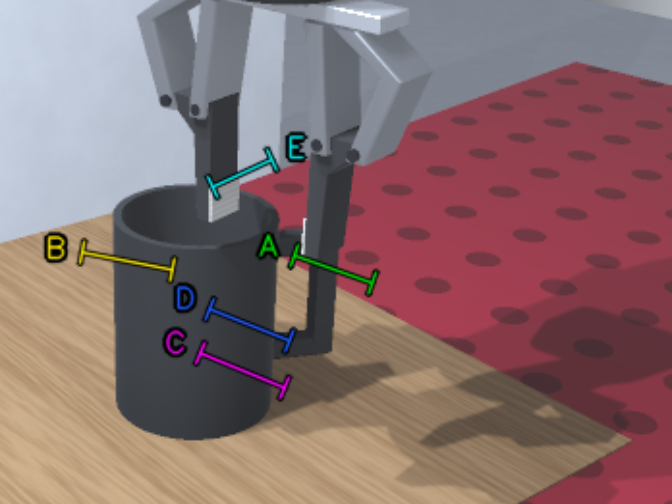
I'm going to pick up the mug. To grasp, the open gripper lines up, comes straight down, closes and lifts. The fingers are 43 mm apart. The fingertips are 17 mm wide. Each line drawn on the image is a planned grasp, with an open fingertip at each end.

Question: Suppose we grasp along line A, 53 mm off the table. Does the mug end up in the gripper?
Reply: No
